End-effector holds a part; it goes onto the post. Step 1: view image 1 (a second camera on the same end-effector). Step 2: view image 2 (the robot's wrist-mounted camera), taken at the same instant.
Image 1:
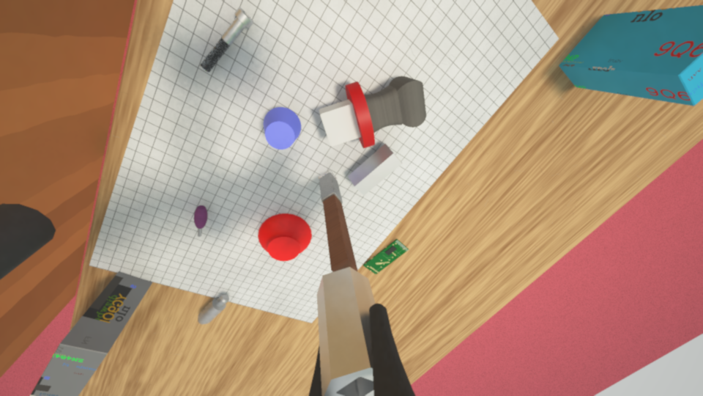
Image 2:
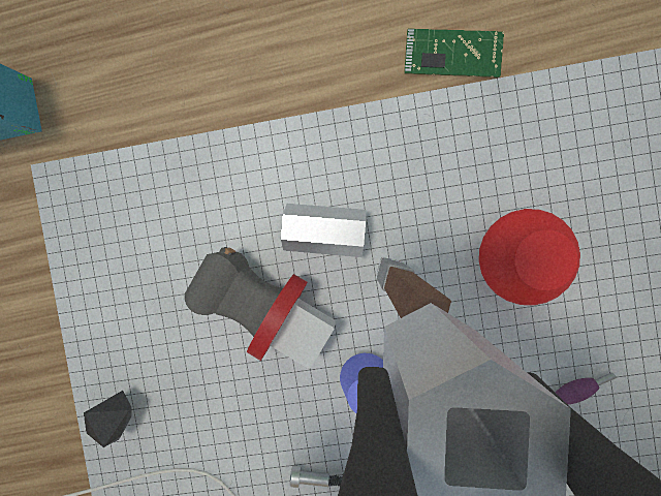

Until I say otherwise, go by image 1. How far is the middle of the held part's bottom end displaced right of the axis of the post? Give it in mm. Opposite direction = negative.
-2.7
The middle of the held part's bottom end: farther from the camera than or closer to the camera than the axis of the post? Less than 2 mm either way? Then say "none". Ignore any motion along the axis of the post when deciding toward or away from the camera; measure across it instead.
Closer
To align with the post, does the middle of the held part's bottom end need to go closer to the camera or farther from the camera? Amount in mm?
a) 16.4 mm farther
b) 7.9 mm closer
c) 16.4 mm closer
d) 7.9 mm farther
d
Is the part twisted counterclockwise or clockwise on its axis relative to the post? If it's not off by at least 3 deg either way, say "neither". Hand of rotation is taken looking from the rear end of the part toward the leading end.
Counterclockwise
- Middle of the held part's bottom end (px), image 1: (342, 286)
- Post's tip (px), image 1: (344, 271)
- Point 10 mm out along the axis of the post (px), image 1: (347, 284)
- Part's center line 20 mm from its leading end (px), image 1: (347, 319)
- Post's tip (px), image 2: (428, 314)
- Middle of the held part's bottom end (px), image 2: (428, 354)
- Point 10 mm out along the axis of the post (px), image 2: (434, 321)
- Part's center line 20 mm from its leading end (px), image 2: (445, 381)
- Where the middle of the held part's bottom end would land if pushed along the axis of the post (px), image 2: (418, 337)
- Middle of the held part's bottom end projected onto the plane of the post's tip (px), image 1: (338, 263)
